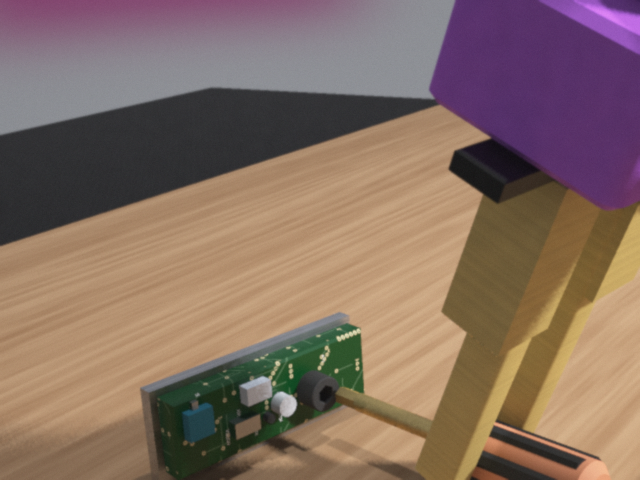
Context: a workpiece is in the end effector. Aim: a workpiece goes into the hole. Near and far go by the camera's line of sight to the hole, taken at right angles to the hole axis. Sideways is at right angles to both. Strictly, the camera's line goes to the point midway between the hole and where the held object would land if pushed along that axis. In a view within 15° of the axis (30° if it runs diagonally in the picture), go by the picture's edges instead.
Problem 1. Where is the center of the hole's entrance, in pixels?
[326, 394]
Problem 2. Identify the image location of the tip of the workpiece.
[340, 394]
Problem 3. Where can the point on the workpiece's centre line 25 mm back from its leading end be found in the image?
[390, 414]
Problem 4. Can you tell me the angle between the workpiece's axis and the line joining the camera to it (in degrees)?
49
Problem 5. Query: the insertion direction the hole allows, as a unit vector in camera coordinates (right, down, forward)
[-0.65, -0.18, 0.74]
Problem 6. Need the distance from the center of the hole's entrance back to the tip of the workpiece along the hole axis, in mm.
1.8
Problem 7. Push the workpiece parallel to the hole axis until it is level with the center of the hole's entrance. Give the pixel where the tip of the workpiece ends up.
[337, 393]
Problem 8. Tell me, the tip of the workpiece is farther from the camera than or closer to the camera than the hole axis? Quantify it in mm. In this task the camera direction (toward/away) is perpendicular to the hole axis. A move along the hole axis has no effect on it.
5.0 mm farther
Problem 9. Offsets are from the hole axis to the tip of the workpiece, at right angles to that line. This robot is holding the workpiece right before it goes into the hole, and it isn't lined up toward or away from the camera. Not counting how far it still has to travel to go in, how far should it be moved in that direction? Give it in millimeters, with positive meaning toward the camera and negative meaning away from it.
+5.0 mm
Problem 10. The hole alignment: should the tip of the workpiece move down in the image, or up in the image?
Down
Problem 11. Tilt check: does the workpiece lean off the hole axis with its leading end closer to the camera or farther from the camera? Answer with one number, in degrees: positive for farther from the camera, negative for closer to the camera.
-2
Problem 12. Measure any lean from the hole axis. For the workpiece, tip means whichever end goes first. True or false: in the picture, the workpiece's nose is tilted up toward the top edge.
False
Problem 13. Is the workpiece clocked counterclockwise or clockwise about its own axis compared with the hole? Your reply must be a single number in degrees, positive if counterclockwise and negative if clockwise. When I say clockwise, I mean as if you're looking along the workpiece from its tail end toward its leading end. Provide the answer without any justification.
1
